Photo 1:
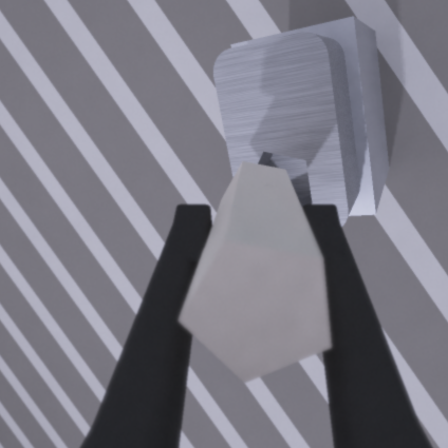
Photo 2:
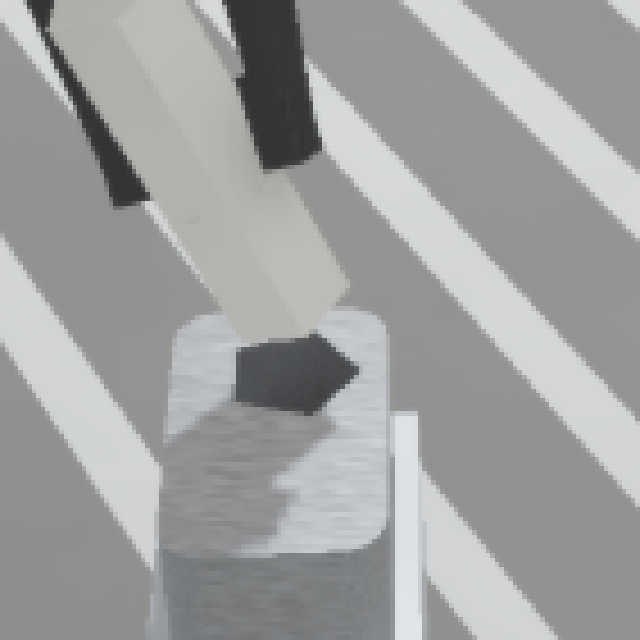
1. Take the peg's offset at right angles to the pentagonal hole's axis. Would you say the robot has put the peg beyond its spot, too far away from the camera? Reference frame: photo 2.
No
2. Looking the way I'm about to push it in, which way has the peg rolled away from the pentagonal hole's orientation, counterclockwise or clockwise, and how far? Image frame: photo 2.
Clockwise, 2.7°.
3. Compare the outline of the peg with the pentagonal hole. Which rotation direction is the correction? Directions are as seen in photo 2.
Counterclockwise
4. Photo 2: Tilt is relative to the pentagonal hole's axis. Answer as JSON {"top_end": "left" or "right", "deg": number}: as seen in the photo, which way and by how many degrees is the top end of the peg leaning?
{"top_end": "left", "deg": 21.2}
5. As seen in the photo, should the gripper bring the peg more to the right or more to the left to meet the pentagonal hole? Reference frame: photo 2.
It should bring it more to the left.
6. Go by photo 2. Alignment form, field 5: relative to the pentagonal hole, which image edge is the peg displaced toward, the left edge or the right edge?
Right edge
